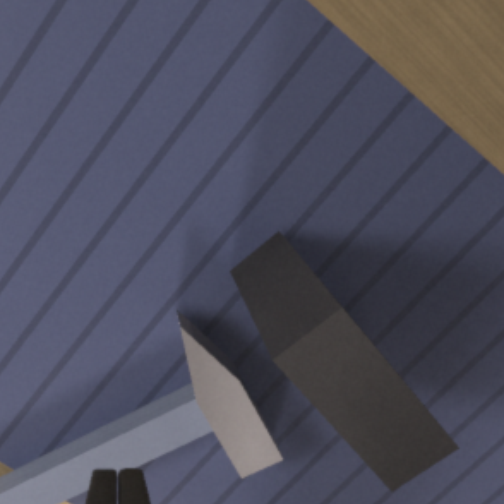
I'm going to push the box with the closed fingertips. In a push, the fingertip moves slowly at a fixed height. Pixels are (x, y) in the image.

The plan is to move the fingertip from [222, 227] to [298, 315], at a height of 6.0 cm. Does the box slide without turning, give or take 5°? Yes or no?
Yes
